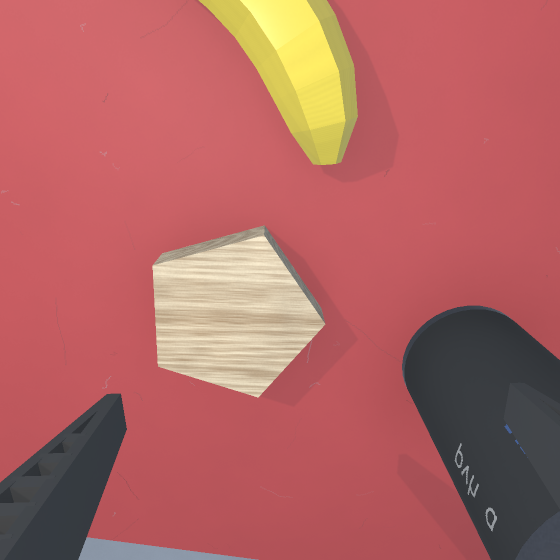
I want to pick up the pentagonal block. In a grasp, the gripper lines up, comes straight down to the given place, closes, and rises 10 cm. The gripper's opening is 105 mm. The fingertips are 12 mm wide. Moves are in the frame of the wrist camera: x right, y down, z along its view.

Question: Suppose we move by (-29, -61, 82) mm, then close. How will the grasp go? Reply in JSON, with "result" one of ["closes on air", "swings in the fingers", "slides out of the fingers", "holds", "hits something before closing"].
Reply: {"result": "slides out of the fingers"}
